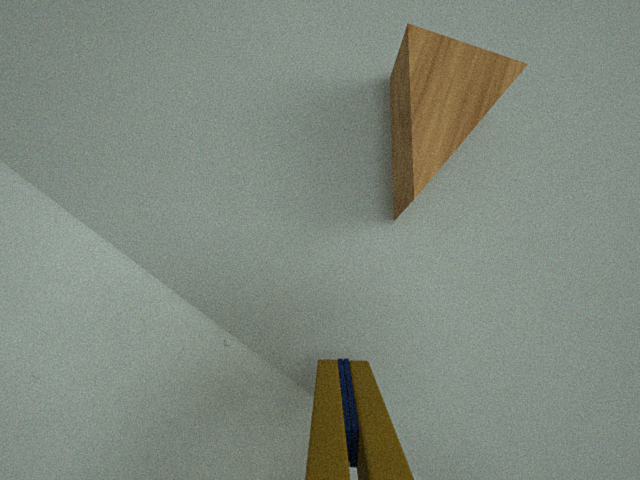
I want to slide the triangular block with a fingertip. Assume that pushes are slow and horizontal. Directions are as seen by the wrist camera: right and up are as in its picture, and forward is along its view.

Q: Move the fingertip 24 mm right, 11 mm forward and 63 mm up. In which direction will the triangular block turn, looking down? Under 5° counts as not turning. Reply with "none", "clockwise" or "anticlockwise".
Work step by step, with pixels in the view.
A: The push goes from (342, 373) to (408, 187).
In the view, it goes mostly up.
The center of mass is at (435, 116).
The push's line passes through the center of mass.
Pushing up, through the center of mass, slides it with almost no turn.
Answer: none
